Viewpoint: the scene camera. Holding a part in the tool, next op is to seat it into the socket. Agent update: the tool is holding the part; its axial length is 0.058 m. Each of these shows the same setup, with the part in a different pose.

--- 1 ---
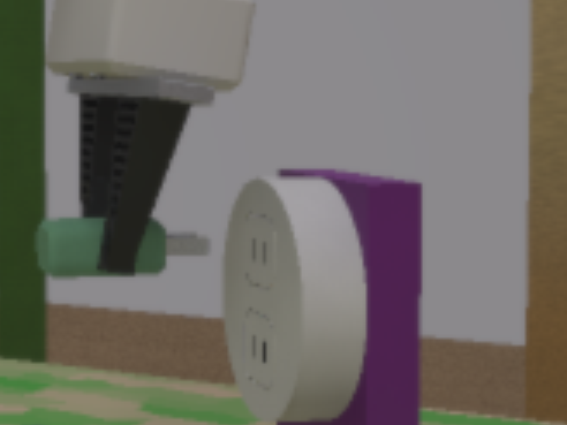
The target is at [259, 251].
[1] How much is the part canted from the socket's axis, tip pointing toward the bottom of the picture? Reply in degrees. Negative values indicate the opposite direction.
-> 0

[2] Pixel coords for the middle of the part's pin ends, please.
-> [202, 243]

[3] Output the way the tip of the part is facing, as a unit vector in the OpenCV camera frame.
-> [0.99, -0.02, 0.16]

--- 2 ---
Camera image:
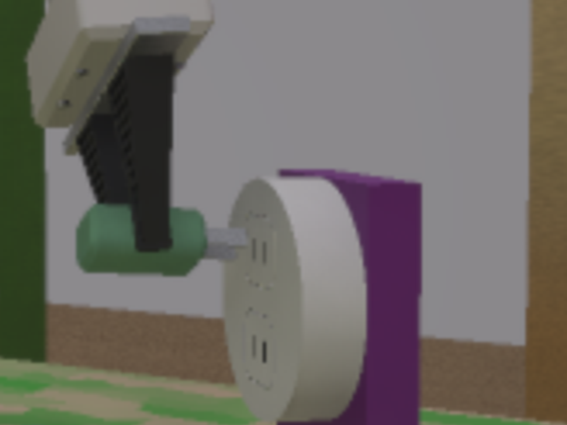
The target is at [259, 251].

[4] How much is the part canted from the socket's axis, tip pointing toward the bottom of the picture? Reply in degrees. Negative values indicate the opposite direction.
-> +4

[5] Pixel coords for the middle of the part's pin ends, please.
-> [241, 244]

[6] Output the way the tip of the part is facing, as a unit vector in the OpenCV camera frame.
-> [0.99, 0.04, 0.17]

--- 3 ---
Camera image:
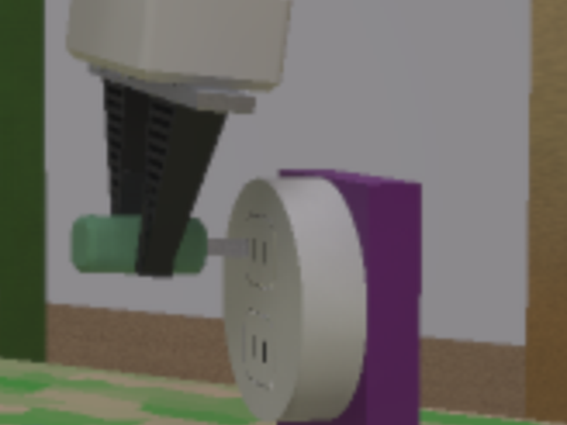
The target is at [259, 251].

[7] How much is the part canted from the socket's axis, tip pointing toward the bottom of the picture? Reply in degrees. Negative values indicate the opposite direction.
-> +3

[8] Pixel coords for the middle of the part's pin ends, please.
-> [241, 247]

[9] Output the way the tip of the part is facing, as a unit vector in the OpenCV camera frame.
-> [0.98, 0.03, 0.20]

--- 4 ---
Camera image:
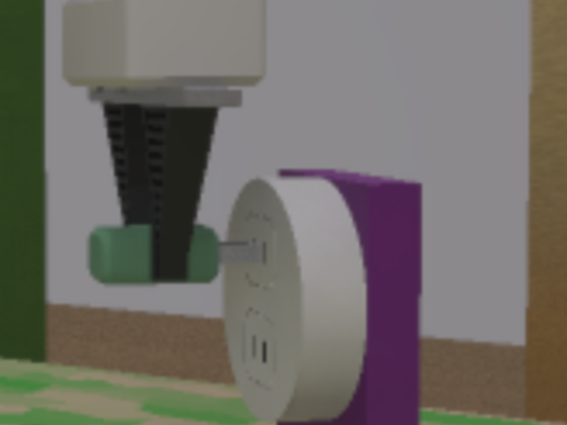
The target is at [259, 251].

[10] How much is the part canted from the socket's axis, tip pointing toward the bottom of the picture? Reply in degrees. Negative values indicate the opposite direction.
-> 0

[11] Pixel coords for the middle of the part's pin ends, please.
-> [254, 251]

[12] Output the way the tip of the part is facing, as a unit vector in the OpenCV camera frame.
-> [0.99, -0.02, 0.16]

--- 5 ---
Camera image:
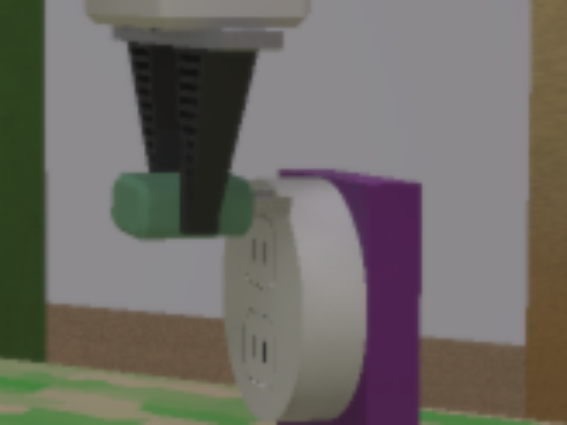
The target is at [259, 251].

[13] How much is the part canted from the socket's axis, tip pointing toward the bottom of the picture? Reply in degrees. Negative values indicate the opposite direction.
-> 0

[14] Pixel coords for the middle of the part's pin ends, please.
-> [281, 202]

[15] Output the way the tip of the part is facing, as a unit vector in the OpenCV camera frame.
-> [0.94, -0.02, 0.34]

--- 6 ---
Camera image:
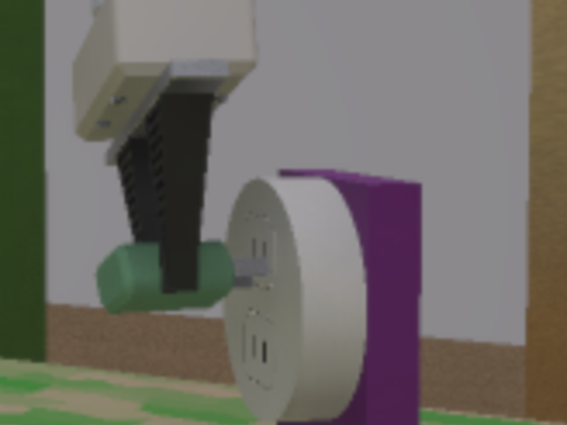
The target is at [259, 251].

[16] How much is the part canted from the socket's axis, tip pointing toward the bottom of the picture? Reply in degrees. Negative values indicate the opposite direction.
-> -1

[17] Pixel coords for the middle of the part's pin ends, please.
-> [260, 272]

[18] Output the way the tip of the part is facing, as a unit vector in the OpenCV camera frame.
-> [0.94, -0.03, 0.34]

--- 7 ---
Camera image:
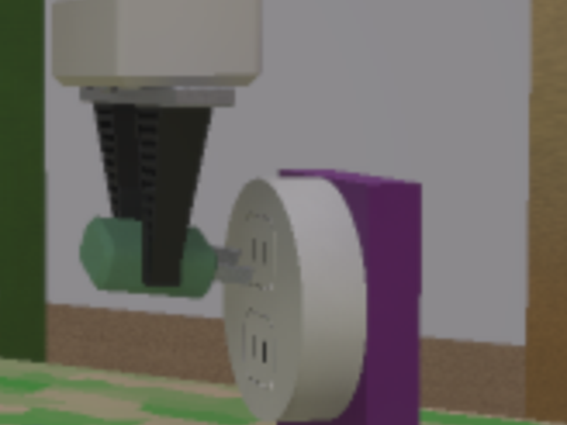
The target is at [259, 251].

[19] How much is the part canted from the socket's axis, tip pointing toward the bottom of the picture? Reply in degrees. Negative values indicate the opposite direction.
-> +6

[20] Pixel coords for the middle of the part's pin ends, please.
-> [245, 266]

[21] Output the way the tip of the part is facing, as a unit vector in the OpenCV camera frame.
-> [0.95, 0.09, 0.30]

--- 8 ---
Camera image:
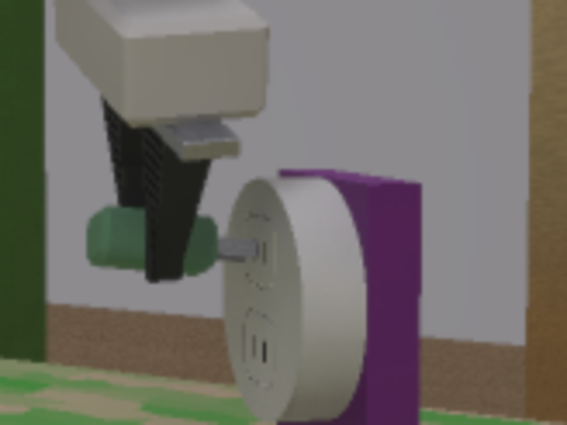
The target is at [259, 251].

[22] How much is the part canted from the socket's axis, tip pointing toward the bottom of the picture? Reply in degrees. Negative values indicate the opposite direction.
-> +7

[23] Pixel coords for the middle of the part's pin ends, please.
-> [252, 251]

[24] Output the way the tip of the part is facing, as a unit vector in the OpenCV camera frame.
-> [0.98, 0.10, 0.17]
